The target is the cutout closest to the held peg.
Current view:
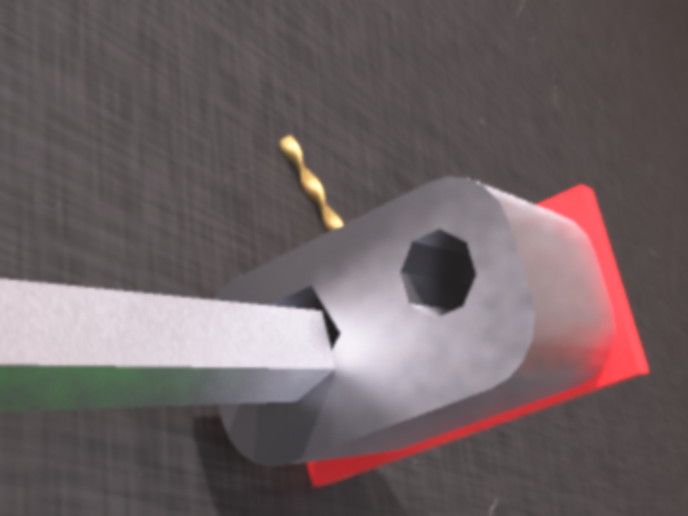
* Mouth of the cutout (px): (299, 334)
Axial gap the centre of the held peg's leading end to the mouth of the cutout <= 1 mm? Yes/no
Yes
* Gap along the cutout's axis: 0.1 mm
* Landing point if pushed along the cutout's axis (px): (298, 351)
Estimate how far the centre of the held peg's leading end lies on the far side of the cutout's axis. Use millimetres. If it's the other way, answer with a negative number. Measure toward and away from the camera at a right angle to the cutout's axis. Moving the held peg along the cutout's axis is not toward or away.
0.1
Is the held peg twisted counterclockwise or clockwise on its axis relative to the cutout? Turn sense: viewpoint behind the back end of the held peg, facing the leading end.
Clockwise
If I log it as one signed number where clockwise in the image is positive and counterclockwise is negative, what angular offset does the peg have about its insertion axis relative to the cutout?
20°
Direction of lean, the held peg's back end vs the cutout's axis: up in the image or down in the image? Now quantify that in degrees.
0°
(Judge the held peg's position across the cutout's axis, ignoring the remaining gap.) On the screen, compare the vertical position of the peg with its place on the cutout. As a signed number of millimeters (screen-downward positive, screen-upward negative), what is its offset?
+3.0 mm
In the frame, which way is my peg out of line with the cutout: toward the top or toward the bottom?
bottom
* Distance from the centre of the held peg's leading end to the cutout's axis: 3.0 mm
